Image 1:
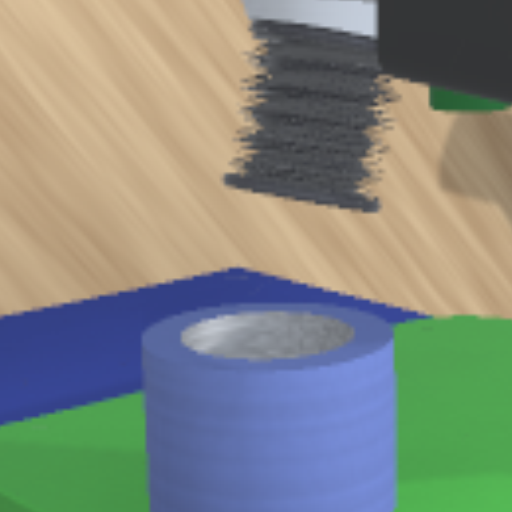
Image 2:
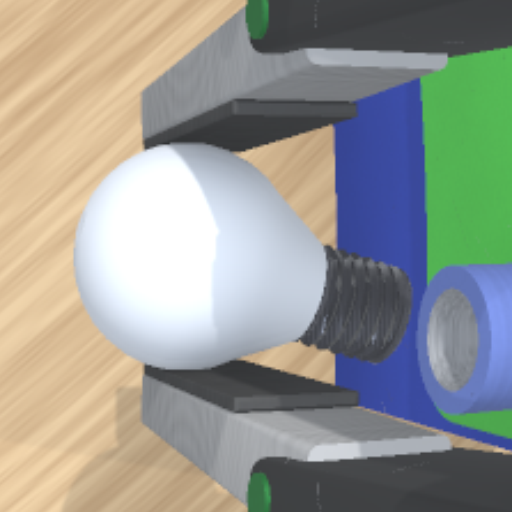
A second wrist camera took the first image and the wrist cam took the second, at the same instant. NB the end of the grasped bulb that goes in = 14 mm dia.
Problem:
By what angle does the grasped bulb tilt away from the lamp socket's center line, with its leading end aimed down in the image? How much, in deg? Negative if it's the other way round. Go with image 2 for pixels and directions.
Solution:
15.8
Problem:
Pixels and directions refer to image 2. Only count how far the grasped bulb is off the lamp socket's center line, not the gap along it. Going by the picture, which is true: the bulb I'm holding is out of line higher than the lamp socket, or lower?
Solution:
higher
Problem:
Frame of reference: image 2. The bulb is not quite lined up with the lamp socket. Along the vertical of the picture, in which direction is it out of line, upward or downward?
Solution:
Upward
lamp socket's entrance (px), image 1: (267, 334)
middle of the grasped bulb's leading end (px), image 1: (300, 199)
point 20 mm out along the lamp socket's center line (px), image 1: (260, 98)
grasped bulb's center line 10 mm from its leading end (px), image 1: (322, 81)
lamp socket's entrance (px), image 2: (451, 340)
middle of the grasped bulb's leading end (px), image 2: (388, 316)
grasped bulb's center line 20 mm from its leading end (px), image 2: (263, 279)
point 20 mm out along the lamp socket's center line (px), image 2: (330, 346)
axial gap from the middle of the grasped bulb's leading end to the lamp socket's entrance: 11.0 mm
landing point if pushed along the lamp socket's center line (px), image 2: (453, 313)
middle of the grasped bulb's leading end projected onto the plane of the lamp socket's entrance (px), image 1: (303, 326)
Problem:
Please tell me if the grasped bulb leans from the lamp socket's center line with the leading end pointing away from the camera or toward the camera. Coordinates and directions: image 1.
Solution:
toward
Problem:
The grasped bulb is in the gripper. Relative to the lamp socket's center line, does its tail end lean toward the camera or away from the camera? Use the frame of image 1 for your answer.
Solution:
away
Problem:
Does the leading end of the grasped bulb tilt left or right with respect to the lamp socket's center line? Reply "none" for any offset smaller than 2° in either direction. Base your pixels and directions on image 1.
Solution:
left
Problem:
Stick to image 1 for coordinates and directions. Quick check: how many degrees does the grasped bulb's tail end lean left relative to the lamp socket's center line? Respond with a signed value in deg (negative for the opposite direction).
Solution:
-12.0
